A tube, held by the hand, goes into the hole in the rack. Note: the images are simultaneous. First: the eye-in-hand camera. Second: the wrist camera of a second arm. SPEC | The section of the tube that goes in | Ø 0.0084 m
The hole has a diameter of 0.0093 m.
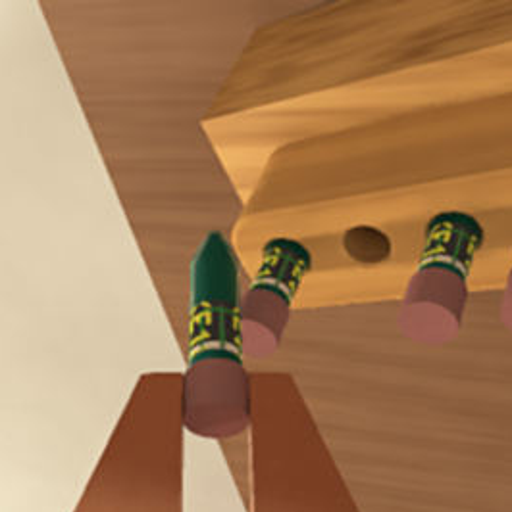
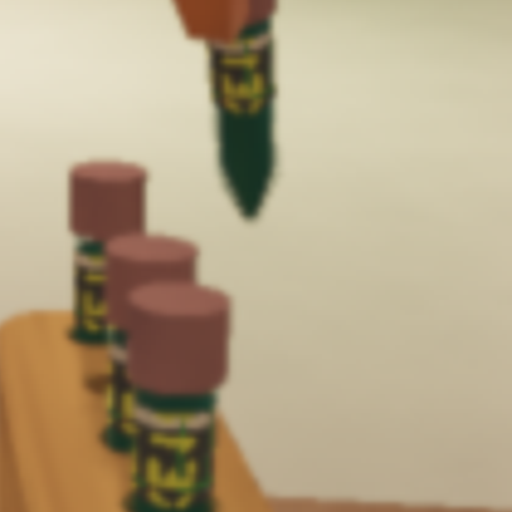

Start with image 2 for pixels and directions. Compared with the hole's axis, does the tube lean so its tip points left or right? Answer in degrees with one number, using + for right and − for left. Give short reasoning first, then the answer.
Tip at [251, 220]
20 mm back along its center line: [243, 89]
If it were straight, that would be at [259, 71]
The difference has a component of 17.5 px left
At about 7.83 px/mm, that's 17.5 / 7.83 = 2.2 mm
Its rear end leans asin(2.2 / 20) = 6° that way, so its tip points right
So: 6
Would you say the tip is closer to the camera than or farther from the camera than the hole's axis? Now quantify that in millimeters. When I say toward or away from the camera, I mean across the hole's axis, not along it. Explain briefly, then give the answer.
Image 2: tip at [251, 220], hole at [122, 381]
Image 1: tip at [215, 233], hole at [365, 247]
Let g be the gap along the axis, d the offset away from image 2's camera, and s the offset to the right in image 2
s ≈ 15.4 mm
In image 2 it looks 21.9 mm out along the axis: 0.93 g + 0.37 d - 0.02 s = 21.9
In image 1 it looks -25.7 mm across the axis (right is positive): -0.92 d - 0.4 s = -25.7
Solving: g = 15.4 mm, d = 21.2 mm
So: Farther, 21.2 mm
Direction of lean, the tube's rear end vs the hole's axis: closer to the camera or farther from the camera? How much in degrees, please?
Closer, 19°
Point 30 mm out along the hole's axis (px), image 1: [322, 363]
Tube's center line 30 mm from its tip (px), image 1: [215, 369]
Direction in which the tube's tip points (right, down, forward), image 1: [-0.02, -0.86, 0.51]
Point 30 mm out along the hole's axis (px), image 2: [130, 142]
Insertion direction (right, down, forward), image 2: [-0.04, 0.92, 0.38]
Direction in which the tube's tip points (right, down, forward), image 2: [0.08, 0.74, 0.66]
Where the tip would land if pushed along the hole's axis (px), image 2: [244, 329]
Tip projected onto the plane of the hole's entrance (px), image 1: [243, 178]
